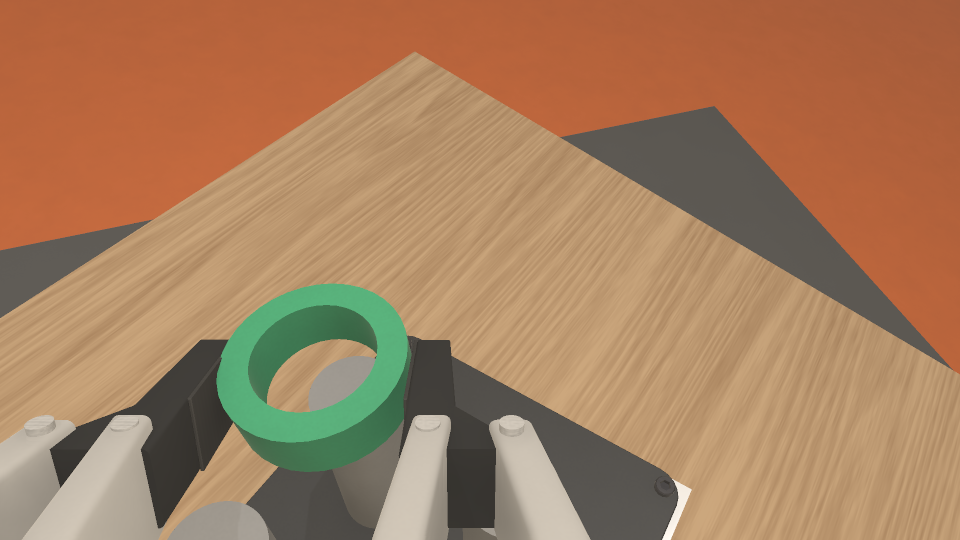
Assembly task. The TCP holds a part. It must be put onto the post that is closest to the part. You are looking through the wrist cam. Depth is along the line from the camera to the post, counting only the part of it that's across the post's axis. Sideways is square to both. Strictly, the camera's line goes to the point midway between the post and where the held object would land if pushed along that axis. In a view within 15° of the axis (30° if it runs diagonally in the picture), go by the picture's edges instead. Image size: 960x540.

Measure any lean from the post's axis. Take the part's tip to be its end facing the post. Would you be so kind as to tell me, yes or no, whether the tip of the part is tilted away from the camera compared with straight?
No

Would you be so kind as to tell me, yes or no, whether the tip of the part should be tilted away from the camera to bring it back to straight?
Yes

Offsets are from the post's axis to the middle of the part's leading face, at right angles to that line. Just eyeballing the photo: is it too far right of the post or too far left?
It's too far left.

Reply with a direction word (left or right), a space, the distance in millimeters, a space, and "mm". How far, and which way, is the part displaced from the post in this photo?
left 5.5 mm

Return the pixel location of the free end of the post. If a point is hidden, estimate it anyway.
(353, 393)

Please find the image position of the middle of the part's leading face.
(327, 388)

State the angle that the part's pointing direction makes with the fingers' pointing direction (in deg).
63 degrees

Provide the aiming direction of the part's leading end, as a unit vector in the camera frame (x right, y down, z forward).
[0.06, 0.67, 0.74]

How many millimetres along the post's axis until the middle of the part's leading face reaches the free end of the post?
3.7 mm

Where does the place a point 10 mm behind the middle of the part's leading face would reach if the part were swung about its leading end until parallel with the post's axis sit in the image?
(320, 364)

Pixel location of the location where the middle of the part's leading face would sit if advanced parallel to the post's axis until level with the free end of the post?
(330, 396)
